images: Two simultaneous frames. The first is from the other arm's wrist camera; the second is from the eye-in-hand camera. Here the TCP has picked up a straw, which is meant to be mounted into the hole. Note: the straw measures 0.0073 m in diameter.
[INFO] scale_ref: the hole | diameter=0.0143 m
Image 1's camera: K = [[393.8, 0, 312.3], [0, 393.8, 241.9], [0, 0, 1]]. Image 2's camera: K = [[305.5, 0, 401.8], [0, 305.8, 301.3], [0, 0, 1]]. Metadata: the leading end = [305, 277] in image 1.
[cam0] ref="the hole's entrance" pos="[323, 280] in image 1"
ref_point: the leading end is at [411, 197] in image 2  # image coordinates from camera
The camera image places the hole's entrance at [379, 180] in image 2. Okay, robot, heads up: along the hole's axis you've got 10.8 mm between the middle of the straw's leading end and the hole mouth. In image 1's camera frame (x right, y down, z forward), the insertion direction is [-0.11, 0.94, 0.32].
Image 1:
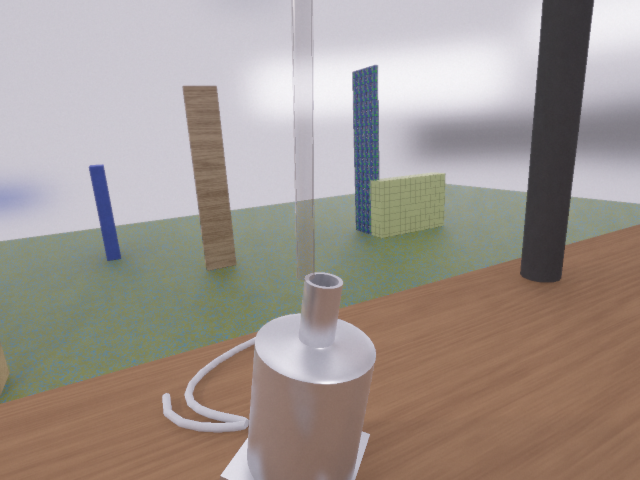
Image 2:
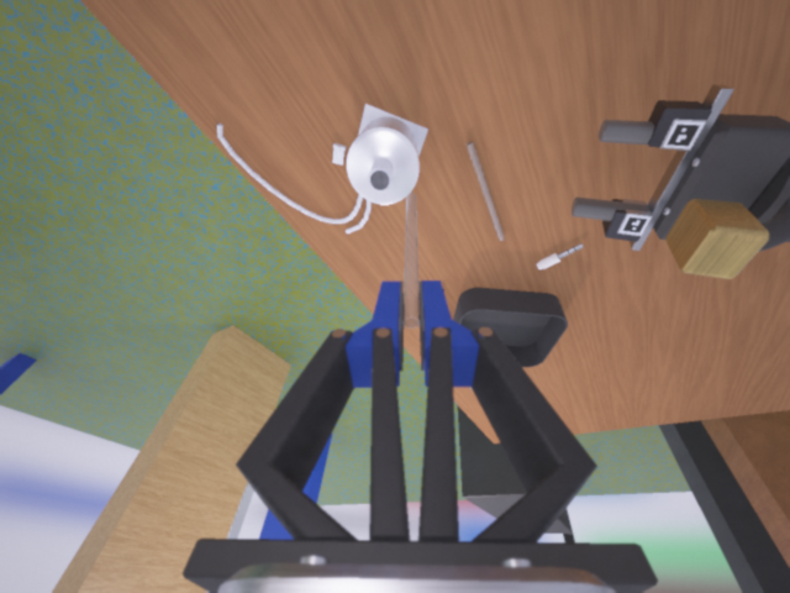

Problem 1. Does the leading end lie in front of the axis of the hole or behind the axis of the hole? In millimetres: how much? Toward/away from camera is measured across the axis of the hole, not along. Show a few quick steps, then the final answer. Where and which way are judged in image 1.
Image 1: leading end at [305, 277], hole at [323, 280]
Image 2: leading end at [411, 197], hole at [379, 180]
Let g be the gap along the axis, d the offset away from image 1's camera, and s the offset to the right in image 1
s ≈ -8.0 mm
In image 1 it looks 0.2 mm out along the axis: 0.91 g + 0.4 d + 0.01 s = 0.2
In image 2 it looks 24.9 mm across the axis (right is positive): -0.96 d - 0.29 s = 24.9
Solving: g = 10.6 mm, d = -23.5 mm
Final answer: in front, 23.5 mm
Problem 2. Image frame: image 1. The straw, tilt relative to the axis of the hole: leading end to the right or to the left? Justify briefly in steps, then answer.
Leading end at [305, 277]
50 mm back along its center line: [303, 150]
If it were straight, that would be at [319, 151]
The difference has a component of 15.8 px to the left
At about 2.75 px/mm, that's 15.8 / 2.75 = 5.7 mm
Its tail end leans asin(5.7 / 50) = 7° that way, so its leading end points to the right
Final answer: right
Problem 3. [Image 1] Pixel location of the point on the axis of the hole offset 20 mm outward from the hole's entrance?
[329, 239]
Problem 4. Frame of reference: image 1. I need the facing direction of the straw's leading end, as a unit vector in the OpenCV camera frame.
[0.01, 0.95, 0.31]
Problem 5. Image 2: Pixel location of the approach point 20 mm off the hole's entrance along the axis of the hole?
[377, 188]
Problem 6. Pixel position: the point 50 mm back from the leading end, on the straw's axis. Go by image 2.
[411, 233]
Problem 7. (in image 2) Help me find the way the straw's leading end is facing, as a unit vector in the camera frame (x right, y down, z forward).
[0.02, -0.69, 0.72]
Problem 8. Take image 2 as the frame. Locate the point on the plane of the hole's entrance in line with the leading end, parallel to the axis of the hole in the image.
[411, 192]
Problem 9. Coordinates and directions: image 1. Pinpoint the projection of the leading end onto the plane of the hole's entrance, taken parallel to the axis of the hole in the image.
[302, 300]
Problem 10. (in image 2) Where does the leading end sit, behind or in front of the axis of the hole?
behind
